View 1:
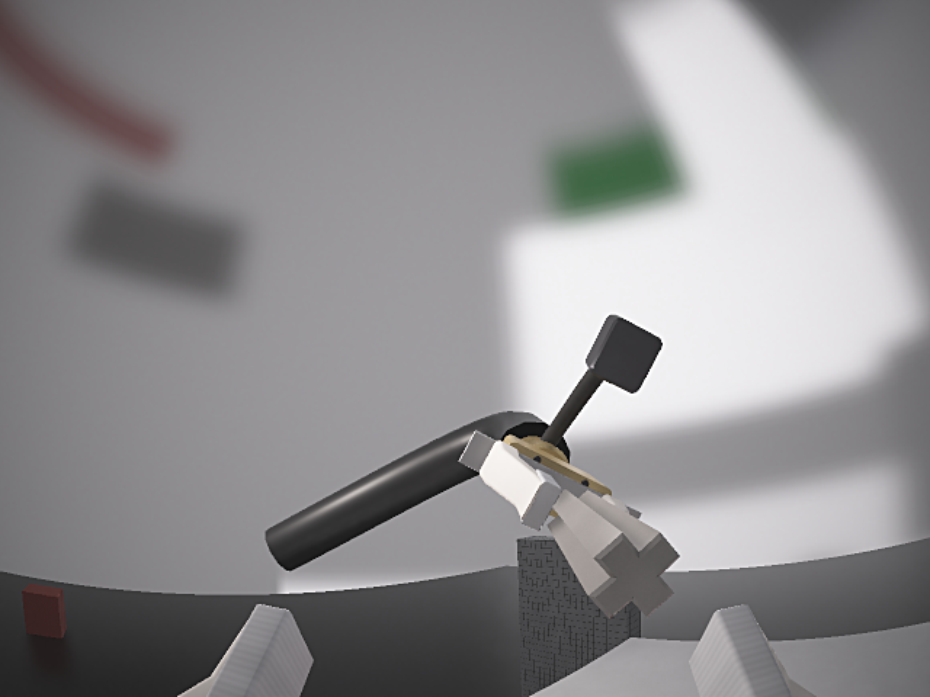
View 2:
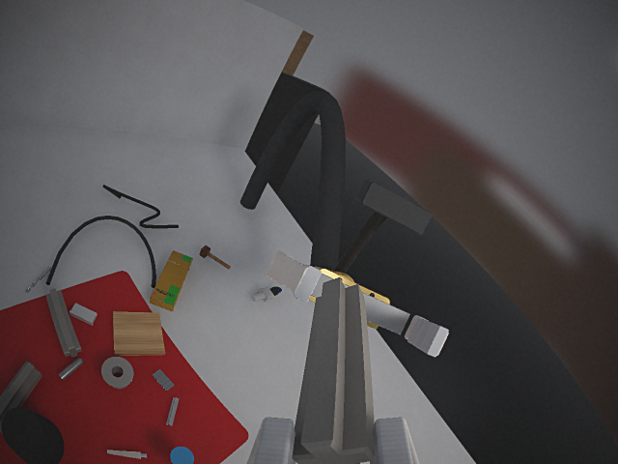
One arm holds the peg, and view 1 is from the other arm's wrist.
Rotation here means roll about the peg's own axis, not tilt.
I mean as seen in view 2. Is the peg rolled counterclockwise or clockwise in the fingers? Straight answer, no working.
counterclockwise

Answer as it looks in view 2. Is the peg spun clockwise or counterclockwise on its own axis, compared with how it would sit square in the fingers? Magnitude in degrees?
22.1° counterclockwise

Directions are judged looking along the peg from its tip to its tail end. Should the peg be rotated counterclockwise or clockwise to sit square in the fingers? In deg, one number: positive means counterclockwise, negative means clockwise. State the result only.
+22.1

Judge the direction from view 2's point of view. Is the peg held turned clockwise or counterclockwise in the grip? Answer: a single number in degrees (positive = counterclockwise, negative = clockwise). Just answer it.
+22.1
